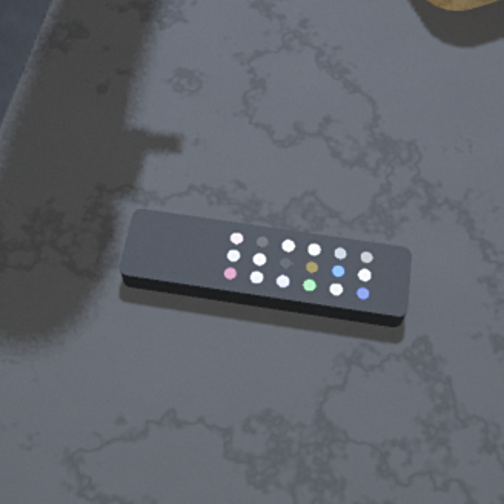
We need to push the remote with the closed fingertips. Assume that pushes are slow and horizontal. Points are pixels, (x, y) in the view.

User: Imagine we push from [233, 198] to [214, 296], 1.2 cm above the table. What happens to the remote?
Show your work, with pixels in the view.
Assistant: In the view, it goes mostly down.
The center of mass is at [265, 267].
The push's line passes left of the center of mass.
Pushing down, left of the center of mass, turns it counterclockwise.
Answer: It slides, and turns counterclockwise by about 30° (seen from above).
